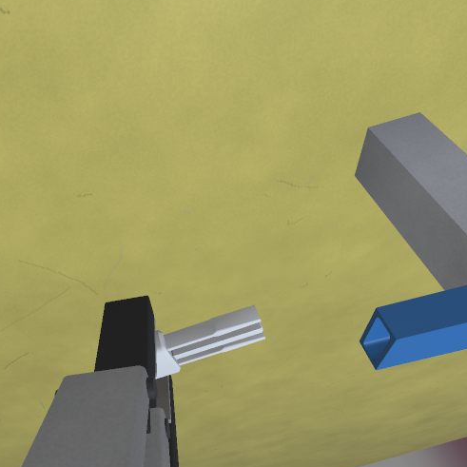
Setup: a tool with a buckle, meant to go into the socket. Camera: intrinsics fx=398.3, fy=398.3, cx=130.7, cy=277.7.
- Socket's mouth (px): (375, 340)
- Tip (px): (260, 322)
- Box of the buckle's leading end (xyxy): [254, 304, 265, 339]
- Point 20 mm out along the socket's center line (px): (304, 357)
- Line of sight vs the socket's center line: 67.3°

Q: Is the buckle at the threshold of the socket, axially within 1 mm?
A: No
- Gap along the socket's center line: 27.1 mm
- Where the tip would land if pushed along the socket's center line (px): (347, 300)
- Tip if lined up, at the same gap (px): (279, 363)
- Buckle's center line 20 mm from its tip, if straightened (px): (198, 337)

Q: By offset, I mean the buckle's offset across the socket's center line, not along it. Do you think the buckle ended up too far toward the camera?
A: No

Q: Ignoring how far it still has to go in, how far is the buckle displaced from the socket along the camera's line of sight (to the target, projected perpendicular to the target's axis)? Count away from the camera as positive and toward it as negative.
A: +8.8 mm

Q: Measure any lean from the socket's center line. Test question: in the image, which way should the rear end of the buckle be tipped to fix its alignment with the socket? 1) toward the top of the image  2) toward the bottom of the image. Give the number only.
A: 1

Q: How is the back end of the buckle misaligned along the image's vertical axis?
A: Tilted down

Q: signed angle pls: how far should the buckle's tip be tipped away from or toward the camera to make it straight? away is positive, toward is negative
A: +7.4°

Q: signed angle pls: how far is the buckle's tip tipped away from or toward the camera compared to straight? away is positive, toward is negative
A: -7.4°

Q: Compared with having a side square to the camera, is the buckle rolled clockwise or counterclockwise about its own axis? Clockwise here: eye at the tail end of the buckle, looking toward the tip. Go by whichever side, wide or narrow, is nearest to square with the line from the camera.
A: Counterclockwise

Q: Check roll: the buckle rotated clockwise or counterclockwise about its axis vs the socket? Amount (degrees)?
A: 0.1° clockwise

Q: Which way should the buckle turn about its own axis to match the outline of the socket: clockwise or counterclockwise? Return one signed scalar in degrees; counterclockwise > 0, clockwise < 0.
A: 0.1

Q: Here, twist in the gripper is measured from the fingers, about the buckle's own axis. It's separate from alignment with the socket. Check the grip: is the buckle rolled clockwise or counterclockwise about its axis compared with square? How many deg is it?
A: 18.2° clockwise
